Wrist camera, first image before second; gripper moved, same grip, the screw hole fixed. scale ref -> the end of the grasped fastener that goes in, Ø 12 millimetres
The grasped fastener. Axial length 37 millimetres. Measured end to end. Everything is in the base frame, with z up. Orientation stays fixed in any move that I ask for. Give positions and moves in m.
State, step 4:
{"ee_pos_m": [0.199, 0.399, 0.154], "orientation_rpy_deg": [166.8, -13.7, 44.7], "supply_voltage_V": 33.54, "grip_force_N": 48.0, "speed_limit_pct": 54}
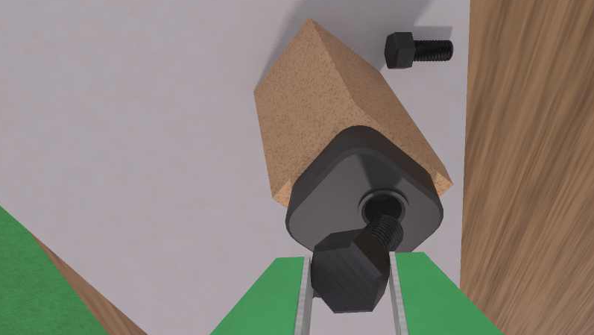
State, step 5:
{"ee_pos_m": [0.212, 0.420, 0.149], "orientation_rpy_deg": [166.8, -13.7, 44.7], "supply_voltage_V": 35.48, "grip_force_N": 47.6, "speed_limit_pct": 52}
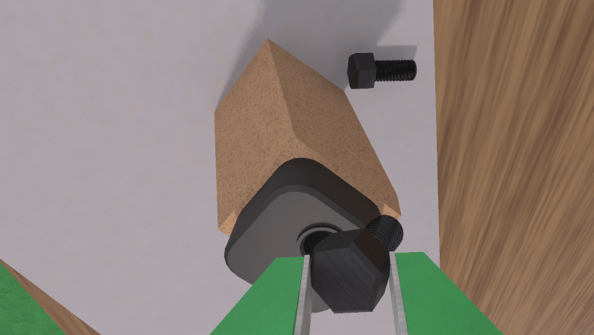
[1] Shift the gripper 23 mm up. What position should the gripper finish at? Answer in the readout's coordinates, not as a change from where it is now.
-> [0.212, 0.420, 0.172]
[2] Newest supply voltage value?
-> 35.48 V
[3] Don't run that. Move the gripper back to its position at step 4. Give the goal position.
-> [0.199, 0.399, 0.154]
